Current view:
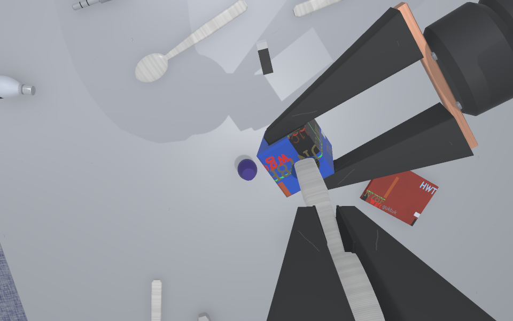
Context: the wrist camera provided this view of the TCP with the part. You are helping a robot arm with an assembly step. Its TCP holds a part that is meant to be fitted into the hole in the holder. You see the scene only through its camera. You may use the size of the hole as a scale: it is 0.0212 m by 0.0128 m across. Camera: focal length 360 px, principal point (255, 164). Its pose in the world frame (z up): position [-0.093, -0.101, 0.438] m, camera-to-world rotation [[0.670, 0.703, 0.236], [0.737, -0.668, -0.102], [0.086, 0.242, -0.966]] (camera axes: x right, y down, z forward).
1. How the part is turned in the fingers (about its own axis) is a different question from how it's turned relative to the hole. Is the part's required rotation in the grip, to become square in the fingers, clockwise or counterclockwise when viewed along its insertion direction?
Clockwise
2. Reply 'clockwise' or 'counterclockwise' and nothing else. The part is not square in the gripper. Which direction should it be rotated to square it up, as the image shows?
clockwise
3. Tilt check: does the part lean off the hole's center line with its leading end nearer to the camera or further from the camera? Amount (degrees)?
6.5 deg further
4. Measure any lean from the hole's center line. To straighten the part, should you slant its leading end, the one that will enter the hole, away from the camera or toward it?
toward
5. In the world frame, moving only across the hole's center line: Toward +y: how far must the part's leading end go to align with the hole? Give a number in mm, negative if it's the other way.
-3
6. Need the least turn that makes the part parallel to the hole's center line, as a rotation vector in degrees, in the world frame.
[10, -1, 0]
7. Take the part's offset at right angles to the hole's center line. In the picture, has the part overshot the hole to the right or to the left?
It has overshot to the left.
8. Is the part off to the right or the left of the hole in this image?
The left
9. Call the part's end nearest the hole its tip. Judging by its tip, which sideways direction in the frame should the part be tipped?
Right
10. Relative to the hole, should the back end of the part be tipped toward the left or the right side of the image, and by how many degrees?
Toward the left side, 8.1 degrees
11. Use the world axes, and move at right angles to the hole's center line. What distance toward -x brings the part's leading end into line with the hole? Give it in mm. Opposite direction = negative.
-5
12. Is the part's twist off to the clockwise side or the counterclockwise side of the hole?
clockwise
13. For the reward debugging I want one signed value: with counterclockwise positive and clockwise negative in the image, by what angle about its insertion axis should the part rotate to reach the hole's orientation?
16.6°
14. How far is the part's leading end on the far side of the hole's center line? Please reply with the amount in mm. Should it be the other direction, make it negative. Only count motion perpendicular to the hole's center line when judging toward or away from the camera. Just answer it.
-5
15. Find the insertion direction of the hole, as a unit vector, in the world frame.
[0.00, 0.31, -0.95]
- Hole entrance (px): (304, 167)
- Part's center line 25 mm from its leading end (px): (308, 175)
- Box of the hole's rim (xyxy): [290, 156, 319, 179]
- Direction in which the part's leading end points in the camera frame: [0.01, -0.34, 0.94]
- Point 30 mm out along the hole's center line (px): (303, 190)
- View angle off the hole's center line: 26.6 deg
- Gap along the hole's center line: 1 mm
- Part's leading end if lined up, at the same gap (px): (304, 168)
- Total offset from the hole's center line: 5 mm
